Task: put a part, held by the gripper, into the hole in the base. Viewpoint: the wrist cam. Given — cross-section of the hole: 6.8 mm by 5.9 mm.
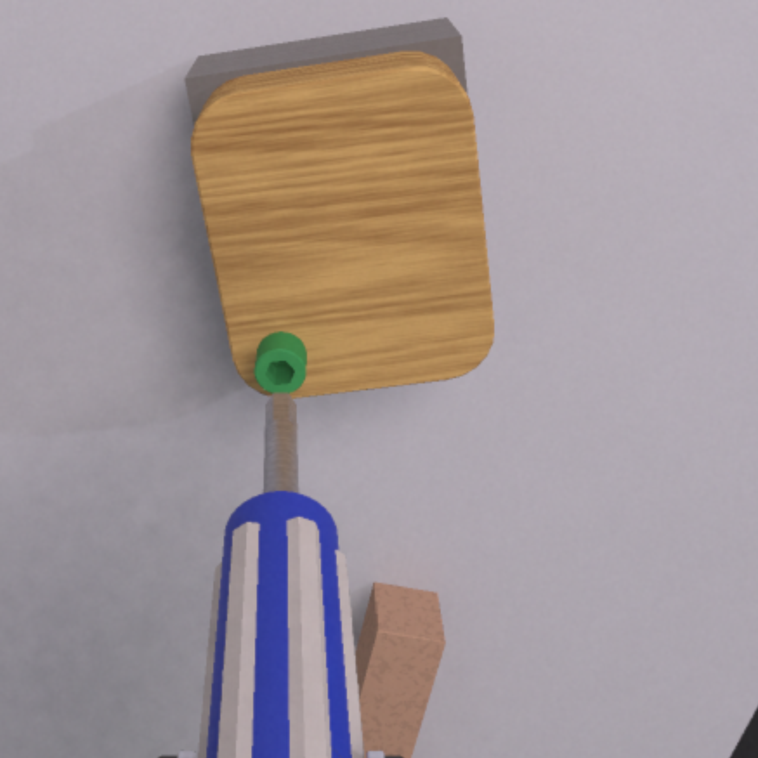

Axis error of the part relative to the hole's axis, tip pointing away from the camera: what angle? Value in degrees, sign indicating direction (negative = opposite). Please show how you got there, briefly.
If it were straight, the part would be seen about 32° from end-on
It's seen about 33° from end-on
Its tail end leans 33 - 32 = 1° away from the camera, so its tip points toward the camera
Final answer: -1

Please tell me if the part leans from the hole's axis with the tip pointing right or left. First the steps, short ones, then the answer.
Tip at x=281, y=403
50 mm back along its center line: x=281, y=584
If it were straight, that would be at x=268, y=580
The difference has a component of 13.2 px right
At about 6.53 px/mm, that's 13.2 / 6.53 = 2.0 mm
Its tail end leans asin(2.0 / 50) = 2° that way, so its tip points left
Final answer: left

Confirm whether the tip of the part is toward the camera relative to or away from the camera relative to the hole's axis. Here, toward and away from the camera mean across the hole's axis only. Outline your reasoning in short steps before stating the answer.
Tip at x=281, y=403, hole at x=280, y=372
Gap along the axis ≈ 17.9 mm
Pushed straight in, it lands at x=284, y=360
Its miss has a component of 13.2 px toward the camera
Scale that way ≈ 3.98 px/mm
Offset = 13.2 / 3.98 = 3.3 mm
Final answer: toward

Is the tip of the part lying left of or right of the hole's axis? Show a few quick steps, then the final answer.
Tip at x=281, y=403, hole at x=280, y=372
Gap along the axis ≈ 17.9 mm
Pushed straight in, it lands at x=284, y=360
Its miss has a component of 3.0 px right
Scale that way ≈ 4.52 px/mm
Offset = 3.0 / 4.52 = 0.7 mm
Final answer: right

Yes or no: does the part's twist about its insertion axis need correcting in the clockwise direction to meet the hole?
No

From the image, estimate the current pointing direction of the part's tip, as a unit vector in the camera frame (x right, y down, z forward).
[0.00, -0.35, 0.94]

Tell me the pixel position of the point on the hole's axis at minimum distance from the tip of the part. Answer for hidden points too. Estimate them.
x=276, y=417

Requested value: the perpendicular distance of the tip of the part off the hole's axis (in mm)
3.4 mm
